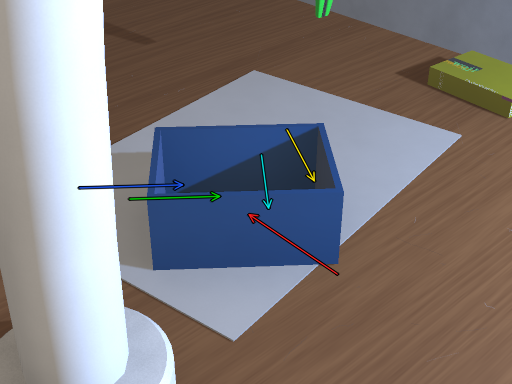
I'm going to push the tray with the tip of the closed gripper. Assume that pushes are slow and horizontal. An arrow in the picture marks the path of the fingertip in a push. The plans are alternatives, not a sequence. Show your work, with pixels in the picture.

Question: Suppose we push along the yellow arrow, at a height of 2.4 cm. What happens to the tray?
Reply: Center of mass: (242, 200)
Path: (287, 129) to (314, 180)
Looking along the push, its line passes 4.7 cm left of the center of mass.
Pushing on the left turns it clockwise.
Answer: It slides, and turns clockwise by about 25° (seen from above).

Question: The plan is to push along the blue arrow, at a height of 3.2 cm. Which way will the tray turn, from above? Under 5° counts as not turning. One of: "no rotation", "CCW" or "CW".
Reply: Center of mass: (242, 200)
Path: (79, 187) to (182, 184)
The line of the push goes through the center of mass.
That leaves almost no lever to turn it.
Answer: no rotation
